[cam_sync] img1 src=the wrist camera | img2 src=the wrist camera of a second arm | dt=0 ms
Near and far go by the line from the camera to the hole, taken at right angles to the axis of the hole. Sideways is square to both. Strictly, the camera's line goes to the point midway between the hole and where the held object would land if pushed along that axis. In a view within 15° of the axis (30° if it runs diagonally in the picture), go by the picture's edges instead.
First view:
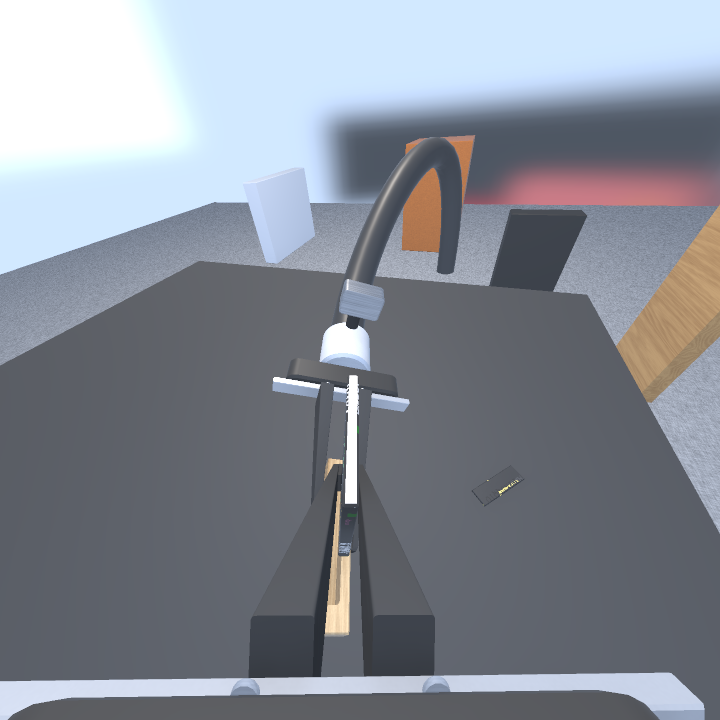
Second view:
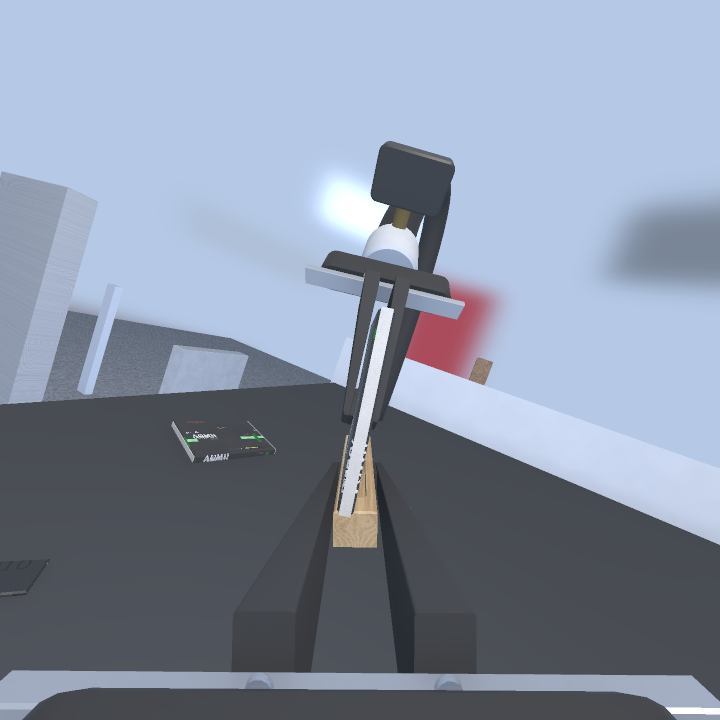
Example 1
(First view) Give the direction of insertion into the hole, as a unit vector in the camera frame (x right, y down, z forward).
[-0.26, 0.72, 0.64]
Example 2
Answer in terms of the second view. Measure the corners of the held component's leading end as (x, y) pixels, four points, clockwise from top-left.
(347, 446), (354, 448), (350, 516), (338, 514)
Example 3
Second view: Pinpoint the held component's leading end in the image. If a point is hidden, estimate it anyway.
(348, 472)
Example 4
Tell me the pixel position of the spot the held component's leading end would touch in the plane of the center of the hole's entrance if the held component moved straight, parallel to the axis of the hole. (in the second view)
(348, 479)
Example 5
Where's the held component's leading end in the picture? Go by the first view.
(345, 494)
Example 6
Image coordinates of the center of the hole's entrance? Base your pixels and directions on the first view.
(336, 528)
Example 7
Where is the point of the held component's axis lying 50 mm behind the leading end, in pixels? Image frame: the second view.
(367, 382)
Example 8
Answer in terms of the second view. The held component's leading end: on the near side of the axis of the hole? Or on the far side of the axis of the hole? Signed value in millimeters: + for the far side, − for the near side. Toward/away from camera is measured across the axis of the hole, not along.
-20.8
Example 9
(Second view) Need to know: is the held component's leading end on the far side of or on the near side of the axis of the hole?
Near side
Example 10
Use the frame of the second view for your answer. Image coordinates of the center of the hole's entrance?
(358, 462)
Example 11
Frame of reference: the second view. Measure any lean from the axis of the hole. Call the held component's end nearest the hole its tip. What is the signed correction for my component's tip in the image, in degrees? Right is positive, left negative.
11°
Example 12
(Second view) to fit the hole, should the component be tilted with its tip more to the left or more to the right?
right
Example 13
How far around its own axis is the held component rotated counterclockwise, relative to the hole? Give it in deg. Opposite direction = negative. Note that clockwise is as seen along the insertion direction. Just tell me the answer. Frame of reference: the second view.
0
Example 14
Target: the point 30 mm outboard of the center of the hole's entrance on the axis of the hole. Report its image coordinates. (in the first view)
(346, 512)
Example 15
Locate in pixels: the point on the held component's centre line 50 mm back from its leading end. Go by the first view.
(349, 460)
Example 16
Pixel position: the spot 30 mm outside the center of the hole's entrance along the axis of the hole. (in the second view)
(358, 414)
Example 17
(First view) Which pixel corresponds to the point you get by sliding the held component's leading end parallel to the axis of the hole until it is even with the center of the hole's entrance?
(344, 496)
